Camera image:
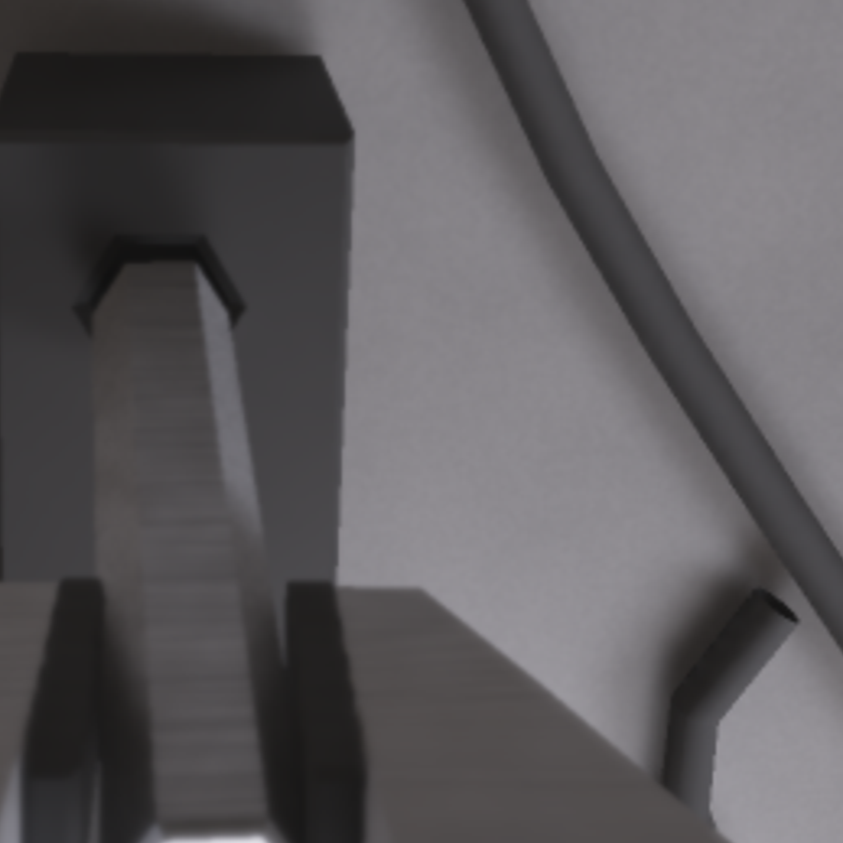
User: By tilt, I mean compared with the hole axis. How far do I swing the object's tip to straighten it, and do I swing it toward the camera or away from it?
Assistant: 9°, away from the camera
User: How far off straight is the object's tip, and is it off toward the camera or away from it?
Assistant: 9°, toward the camera
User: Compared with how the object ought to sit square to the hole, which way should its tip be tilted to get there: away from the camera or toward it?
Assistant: Away from the camera
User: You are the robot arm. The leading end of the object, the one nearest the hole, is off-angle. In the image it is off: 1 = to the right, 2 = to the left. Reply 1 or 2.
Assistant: 2
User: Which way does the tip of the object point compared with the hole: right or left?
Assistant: Left
